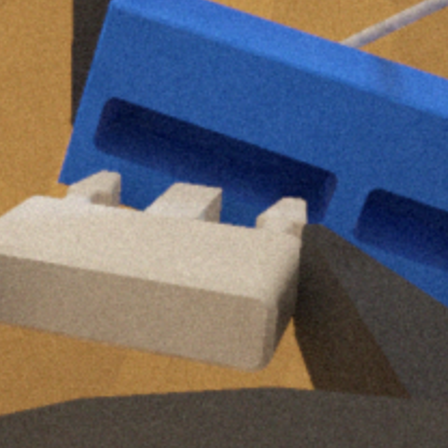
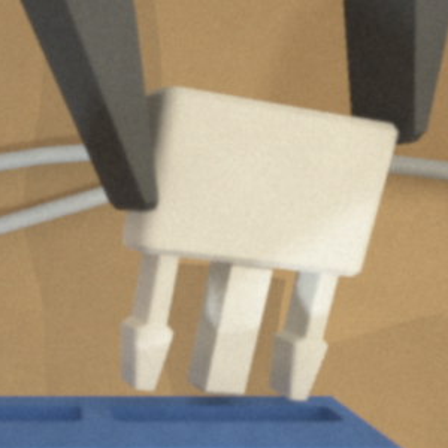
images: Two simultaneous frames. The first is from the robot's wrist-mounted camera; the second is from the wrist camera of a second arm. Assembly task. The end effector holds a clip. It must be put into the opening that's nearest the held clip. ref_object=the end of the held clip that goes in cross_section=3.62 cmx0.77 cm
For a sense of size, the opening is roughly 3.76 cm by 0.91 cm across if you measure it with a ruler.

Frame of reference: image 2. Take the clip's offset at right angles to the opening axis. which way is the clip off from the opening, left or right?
left

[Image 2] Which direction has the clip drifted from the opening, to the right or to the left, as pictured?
It has drifted to the left.

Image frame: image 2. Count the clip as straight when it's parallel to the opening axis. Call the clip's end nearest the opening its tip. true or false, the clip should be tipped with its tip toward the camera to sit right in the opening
false

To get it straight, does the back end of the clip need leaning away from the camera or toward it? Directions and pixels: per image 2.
Toward the camera

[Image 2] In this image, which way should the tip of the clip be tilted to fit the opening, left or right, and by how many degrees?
Right, 6.9 degrees

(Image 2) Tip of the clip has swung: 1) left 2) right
1

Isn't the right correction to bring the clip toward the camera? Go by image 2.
Yes
